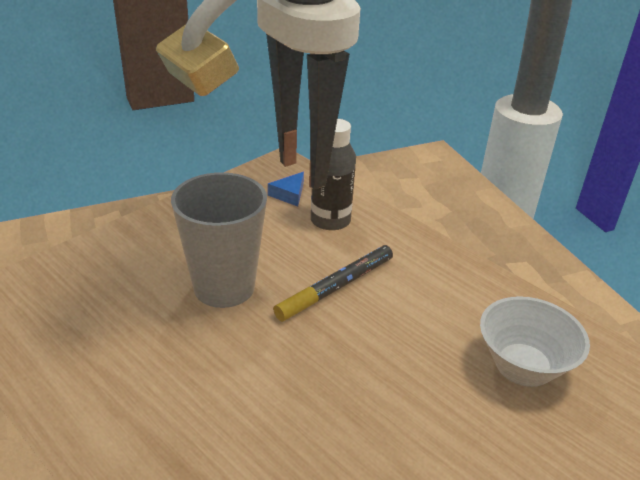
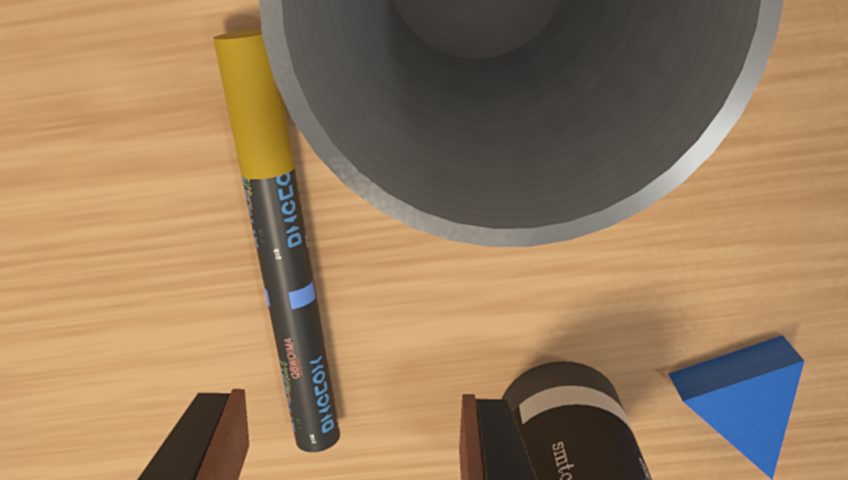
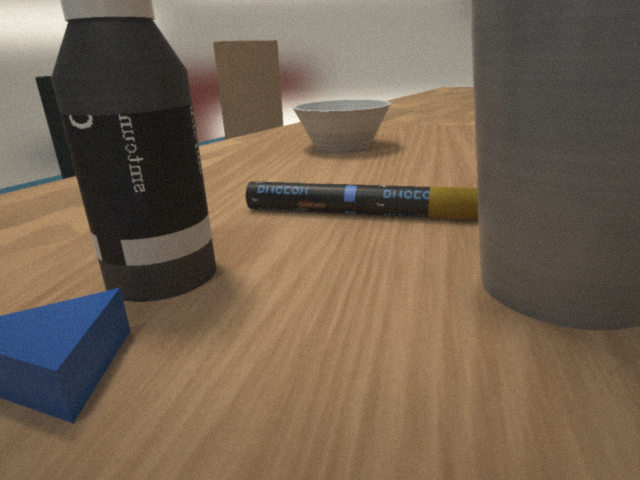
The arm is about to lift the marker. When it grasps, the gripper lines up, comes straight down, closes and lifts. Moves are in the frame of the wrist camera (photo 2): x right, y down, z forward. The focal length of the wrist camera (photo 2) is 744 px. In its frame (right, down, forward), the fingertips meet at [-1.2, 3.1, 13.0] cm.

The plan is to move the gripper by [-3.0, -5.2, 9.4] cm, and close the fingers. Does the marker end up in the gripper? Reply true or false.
true

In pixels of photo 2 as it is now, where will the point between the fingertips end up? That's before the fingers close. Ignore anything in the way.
[284, 171]
